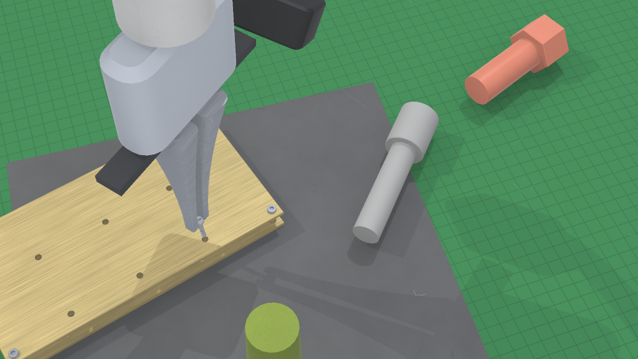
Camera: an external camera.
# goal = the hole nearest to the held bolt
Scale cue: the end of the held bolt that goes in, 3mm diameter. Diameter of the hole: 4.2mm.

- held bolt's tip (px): (203,235)
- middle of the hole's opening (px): (205,239)
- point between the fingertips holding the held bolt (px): (197,222)
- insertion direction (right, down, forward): [-0.01, 0.56, 0.83]
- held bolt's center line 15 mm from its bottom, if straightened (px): (201,222)
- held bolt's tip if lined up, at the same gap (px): (203,231)
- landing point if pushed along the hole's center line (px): (205,243)
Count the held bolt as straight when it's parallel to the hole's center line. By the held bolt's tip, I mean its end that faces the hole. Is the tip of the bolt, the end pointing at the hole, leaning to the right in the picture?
Yes
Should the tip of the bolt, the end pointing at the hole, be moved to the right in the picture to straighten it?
No
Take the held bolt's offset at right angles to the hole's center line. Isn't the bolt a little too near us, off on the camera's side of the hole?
Yes
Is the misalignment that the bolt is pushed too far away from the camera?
No
